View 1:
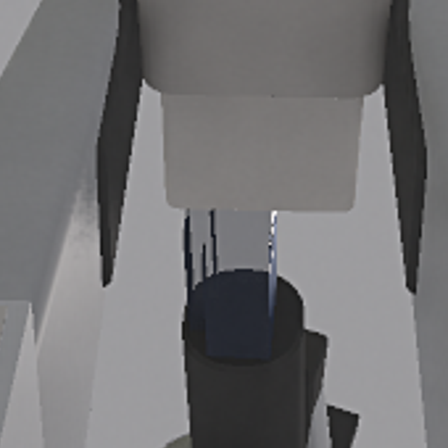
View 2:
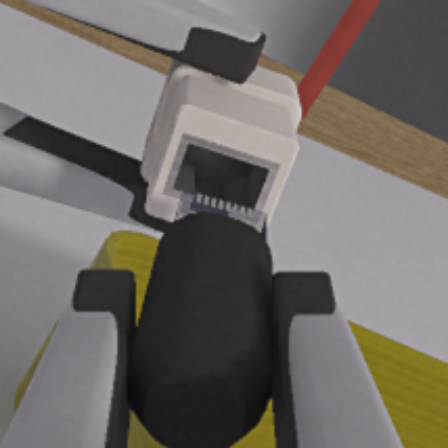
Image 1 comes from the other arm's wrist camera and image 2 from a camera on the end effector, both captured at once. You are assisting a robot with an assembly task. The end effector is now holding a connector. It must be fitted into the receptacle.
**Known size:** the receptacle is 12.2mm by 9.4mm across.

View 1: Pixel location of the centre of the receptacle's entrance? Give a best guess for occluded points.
(261, 141)
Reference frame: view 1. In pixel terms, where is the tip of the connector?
(239, 217)
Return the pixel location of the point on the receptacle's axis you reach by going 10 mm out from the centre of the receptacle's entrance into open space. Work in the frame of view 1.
(260, 210)
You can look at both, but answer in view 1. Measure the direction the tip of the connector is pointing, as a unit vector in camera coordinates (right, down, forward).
[-0.04, -0.79, -0.61]
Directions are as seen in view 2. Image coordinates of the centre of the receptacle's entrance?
(220, 179)
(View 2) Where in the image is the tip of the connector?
(218, 223)
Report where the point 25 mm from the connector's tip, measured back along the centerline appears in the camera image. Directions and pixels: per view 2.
(209, 295)
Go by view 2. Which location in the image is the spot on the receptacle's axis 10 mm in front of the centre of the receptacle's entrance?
(221, 204)
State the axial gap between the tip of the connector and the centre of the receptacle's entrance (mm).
11.5
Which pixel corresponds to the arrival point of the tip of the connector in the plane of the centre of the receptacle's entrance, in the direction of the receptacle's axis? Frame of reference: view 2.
(217, 192)
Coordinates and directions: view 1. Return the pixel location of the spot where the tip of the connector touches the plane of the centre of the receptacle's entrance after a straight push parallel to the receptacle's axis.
(239, 139)
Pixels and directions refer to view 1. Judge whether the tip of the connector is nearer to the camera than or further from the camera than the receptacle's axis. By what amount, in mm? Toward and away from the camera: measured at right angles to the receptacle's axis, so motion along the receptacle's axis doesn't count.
0.3 mm further
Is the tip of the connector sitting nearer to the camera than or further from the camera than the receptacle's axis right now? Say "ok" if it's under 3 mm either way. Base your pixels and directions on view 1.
ok
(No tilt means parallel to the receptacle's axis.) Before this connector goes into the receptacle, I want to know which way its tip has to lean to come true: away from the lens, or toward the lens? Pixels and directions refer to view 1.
Toward the lens
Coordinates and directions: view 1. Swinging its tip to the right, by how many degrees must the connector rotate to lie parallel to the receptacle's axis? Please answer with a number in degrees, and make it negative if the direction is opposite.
+1.8
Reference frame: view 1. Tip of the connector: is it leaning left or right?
Left.
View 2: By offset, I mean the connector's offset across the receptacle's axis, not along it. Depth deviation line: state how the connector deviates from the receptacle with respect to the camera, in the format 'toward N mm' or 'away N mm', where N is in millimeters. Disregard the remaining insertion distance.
away 2.0 mm
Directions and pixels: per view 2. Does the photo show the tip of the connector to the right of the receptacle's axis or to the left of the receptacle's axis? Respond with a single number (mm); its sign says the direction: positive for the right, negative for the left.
-0.5
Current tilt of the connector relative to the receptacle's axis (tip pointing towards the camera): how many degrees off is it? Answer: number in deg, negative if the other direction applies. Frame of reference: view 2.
-3.0
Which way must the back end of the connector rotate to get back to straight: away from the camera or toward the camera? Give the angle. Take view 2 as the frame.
Away from the camera, 3.0°
